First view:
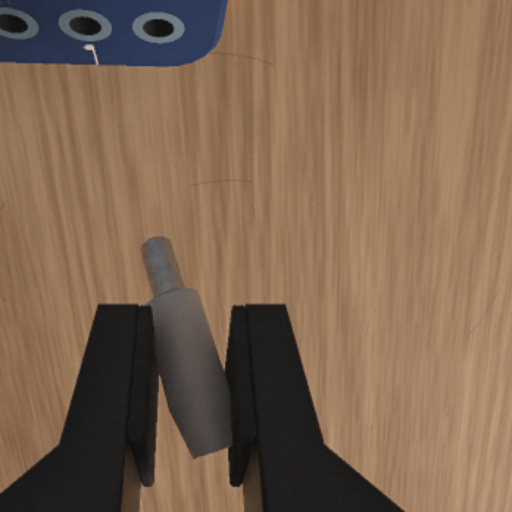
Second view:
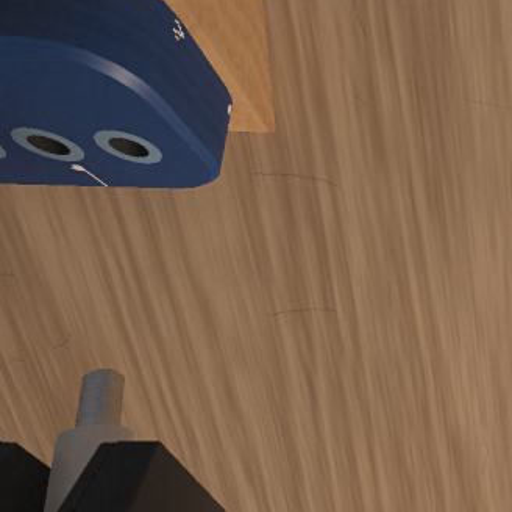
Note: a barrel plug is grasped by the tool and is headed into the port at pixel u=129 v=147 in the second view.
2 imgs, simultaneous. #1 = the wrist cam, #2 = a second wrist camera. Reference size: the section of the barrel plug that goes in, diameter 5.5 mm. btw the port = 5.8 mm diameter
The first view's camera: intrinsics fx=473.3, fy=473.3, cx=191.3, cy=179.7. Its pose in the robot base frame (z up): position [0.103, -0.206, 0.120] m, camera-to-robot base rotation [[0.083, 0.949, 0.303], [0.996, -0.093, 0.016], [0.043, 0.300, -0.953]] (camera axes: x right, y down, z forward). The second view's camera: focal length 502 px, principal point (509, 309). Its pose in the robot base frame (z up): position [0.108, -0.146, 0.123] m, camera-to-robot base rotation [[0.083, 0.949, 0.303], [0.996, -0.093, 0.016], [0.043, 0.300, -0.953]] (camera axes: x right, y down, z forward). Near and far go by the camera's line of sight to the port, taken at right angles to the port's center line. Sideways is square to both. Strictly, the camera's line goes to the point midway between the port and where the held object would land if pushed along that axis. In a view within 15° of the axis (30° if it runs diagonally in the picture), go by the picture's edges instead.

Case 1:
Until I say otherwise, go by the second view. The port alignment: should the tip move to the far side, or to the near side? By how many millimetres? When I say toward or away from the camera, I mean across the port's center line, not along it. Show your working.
The second view: tip at (104, 374), port at (129, 147)
The first view: tip at (154, 241), port at (158, 28)
Let g be the gap along the axis, d the offset away from the second view's camera, and s the offset to the right in the second view
s ≈ 3.9 mm
In the second view it looks 36.7 mm out along the axis: 0.89 g + 0.46 d - 0.01 s = 36.7
In the first view it looks 0.2 mm across the axis (right is positive): -0.58 d + 0.81 s = 0.2
Solving: g = 38.6 mm, d = 5.1 mm
So: Near side, 5.1 mm
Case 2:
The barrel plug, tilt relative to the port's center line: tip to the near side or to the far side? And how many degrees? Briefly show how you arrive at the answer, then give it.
If it were straight, the barrel plug would be seen about 83° from end-on
It's seen about 61° from end-on
Its rear end leans 83 - 61 = 22° to the near side, so its tip points to the far side
So: Far side, 22°
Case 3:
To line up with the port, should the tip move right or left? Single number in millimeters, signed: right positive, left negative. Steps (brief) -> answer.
Tip at (104, 374), port at (129, 147)
Gap along the axis ≈ 38.7 mm
Pushed straight in, it lands at (152, 168)
Its miss has a component of 27.4 px right
Scale that way ≈ 7.03 px/mm
Offset = 27.4 / 7.03 = 3.9 mm
So: -3.9
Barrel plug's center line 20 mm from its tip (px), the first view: (186, 355)
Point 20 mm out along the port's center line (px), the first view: (156, 128)
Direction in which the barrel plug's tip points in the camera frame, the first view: [-0.29, -0.82, 0.49]
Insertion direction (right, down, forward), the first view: [0.00, -0.96, 0.29]
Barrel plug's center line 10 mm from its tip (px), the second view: (97, 431)
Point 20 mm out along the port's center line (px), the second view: (102, 253)
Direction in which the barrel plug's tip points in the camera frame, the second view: [-0.29, -0.82, 0.49]
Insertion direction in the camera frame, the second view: [0.00, -0.96, 0.29]
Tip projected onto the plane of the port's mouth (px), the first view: (158, 47)
